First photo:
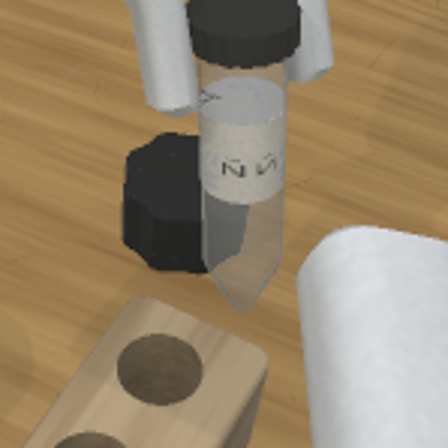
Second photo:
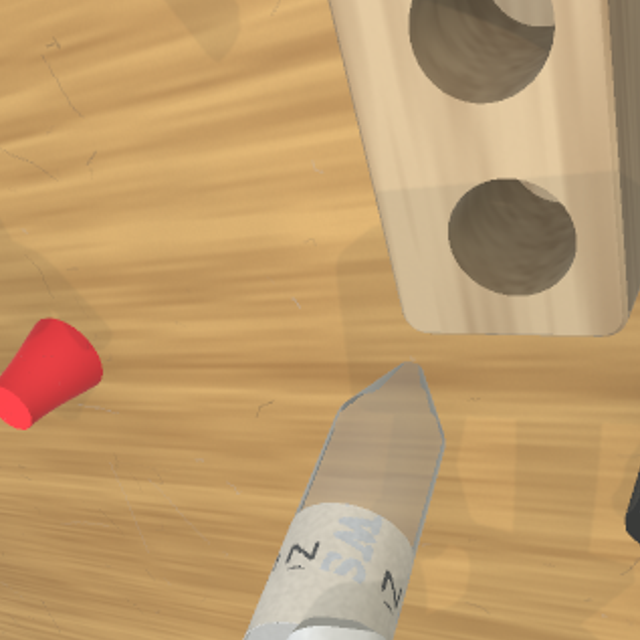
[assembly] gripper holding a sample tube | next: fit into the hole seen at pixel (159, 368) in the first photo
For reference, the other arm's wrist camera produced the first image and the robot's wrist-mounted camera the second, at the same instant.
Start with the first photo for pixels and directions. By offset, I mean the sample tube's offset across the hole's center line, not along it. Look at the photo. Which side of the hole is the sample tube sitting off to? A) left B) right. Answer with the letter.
B
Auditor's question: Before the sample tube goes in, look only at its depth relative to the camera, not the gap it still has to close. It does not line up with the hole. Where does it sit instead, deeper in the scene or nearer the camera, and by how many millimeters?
Deeper in the scene, 7.2 mm
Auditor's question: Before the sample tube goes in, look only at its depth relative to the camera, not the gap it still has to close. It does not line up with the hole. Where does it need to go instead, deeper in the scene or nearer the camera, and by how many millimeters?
Nearer the camera, 7.2 mm
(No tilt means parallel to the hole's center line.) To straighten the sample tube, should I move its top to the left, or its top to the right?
Top to the right
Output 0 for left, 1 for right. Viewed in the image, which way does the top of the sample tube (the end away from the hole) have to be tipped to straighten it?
1
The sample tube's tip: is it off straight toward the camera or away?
Toward, by 6°.
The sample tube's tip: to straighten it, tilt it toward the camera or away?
Away, by 6°.
